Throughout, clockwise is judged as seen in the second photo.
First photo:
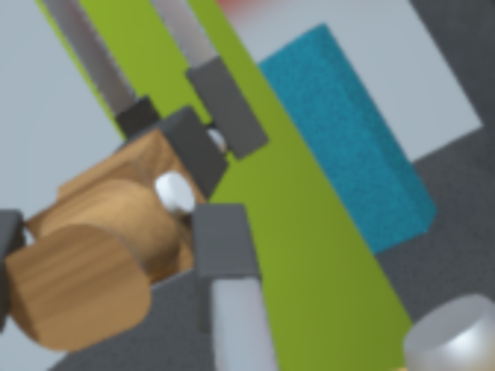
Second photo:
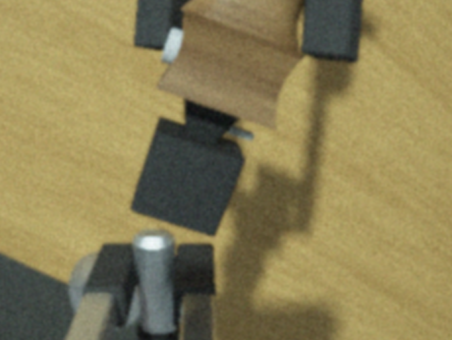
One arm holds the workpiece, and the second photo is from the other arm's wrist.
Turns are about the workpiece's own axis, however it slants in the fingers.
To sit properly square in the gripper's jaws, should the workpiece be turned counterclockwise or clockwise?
Clockwise

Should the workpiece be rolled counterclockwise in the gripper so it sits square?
No
